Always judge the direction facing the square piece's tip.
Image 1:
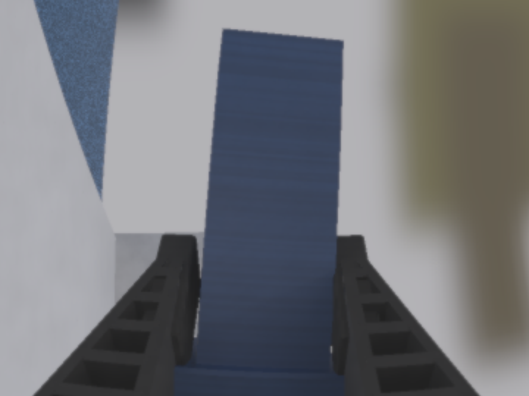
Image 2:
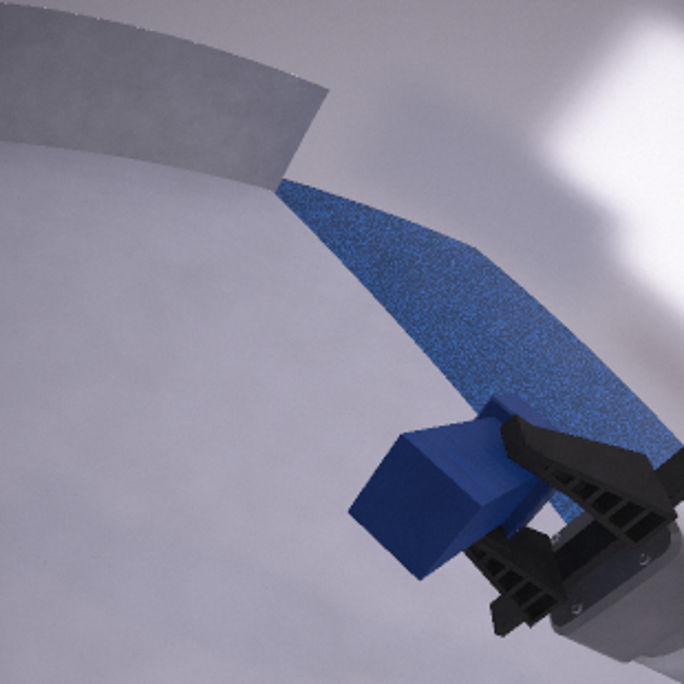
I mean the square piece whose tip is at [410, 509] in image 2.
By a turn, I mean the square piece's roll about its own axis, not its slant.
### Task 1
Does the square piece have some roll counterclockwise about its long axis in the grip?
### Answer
Yes
